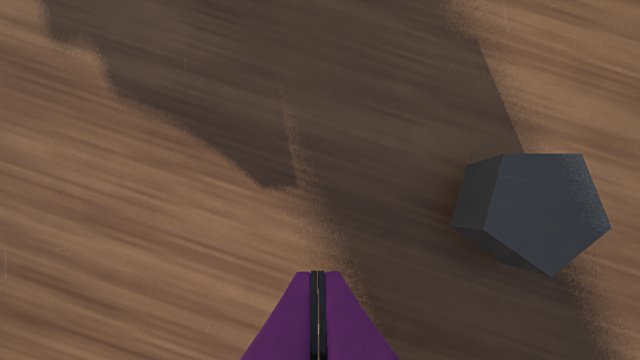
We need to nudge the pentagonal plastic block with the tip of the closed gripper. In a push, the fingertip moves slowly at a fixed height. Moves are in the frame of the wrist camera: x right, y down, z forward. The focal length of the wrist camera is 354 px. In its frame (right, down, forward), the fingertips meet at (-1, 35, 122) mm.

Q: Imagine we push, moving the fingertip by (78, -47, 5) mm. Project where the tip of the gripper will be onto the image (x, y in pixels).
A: (536, 147)

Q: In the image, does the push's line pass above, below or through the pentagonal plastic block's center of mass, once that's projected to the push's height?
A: Above it

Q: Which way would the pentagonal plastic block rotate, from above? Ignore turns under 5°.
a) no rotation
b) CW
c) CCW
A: b
